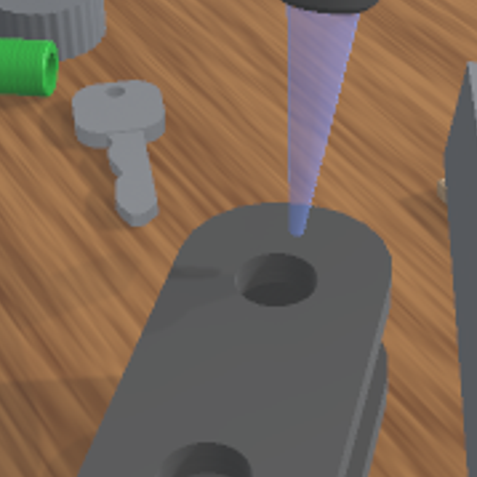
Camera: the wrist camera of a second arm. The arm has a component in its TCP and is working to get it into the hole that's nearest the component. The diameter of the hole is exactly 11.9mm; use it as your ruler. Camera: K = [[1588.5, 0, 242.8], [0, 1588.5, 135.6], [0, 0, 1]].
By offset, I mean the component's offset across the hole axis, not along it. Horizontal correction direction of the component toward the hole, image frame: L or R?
L

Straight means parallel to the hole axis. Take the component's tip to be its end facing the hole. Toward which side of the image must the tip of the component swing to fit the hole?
Right

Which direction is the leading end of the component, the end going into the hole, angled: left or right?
left

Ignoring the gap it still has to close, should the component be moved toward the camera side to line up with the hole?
Yes

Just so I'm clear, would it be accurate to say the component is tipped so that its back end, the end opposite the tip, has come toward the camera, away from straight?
No

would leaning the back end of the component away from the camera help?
no
